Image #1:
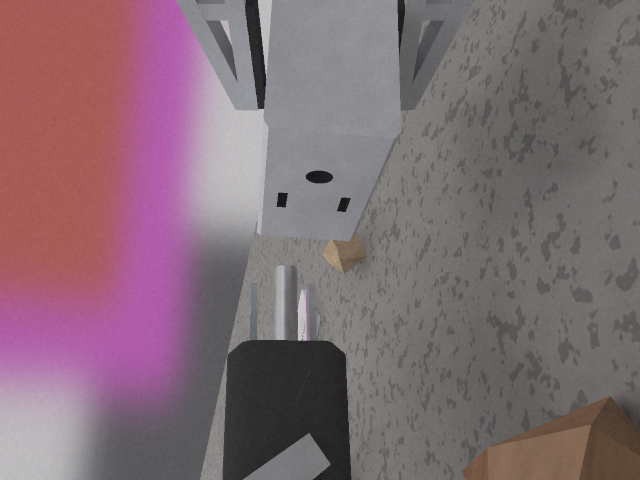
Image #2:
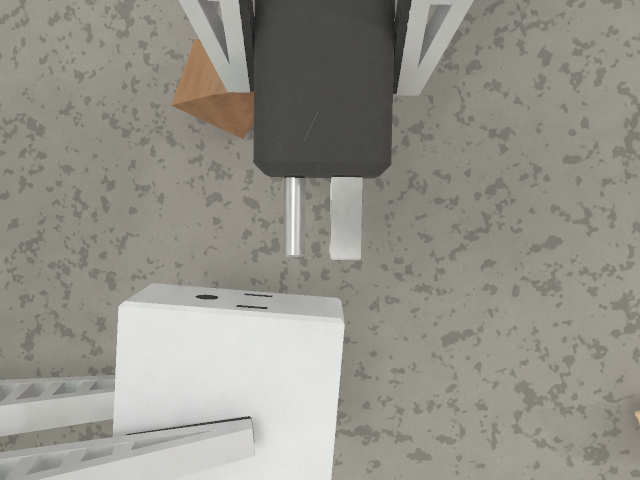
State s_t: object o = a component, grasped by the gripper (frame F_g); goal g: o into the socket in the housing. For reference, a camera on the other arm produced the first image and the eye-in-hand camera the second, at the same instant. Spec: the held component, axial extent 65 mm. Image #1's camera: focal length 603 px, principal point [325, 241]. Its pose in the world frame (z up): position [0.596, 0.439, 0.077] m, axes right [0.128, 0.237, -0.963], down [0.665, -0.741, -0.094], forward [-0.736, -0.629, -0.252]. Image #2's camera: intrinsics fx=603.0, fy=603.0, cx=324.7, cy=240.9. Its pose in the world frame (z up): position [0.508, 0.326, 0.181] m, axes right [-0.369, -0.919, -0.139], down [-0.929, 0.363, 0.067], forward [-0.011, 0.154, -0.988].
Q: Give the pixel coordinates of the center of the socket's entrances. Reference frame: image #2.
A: [232, 299]
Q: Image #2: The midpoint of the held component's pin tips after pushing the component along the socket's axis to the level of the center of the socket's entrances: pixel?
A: [316, 310]
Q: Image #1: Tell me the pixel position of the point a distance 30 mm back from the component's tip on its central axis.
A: [284, 419]
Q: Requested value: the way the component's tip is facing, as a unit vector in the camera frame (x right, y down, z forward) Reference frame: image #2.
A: [-0.02, 1.00, 0.07]
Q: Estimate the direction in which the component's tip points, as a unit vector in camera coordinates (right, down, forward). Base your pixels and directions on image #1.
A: [-0.03, -0.90, 0.43]
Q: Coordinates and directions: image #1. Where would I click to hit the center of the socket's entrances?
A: [315, 191]
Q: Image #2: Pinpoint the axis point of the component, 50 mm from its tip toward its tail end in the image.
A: [324, 22]
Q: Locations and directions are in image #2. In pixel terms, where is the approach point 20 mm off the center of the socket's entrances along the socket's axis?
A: [238, 211]
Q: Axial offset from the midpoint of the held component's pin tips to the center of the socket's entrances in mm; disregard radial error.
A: 11.9 mm
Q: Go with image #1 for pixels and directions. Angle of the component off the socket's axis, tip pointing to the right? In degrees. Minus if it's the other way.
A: -3
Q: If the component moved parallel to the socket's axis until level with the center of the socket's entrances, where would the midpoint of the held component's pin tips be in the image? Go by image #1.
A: [286, 227]
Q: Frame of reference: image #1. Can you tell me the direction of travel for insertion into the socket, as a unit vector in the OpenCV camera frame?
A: [0.02, -0.92, 0.38]
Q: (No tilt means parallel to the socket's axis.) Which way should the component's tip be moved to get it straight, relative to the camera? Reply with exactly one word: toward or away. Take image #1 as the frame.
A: toward
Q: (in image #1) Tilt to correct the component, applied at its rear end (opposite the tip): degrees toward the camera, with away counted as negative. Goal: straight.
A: -4°
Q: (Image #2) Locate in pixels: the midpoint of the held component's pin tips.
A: [320, 256]
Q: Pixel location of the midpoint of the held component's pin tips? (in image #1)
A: [284, 278]
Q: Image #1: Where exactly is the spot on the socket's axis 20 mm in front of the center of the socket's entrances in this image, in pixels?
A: [312, 287]
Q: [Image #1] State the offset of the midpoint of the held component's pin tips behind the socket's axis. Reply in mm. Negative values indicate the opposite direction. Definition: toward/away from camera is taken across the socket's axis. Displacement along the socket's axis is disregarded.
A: 18.8
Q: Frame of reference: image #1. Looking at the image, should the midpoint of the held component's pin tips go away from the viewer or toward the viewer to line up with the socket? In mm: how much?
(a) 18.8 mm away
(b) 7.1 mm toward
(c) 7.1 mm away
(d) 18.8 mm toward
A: d
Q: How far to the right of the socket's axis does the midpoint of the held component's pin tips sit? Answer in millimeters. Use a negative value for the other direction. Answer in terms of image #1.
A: -5.8
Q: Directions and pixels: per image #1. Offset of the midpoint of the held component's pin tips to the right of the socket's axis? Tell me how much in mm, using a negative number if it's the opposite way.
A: -5.8
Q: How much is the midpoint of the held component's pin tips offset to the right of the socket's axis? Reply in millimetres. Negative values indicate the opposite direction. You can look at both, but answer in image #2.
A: 18.8
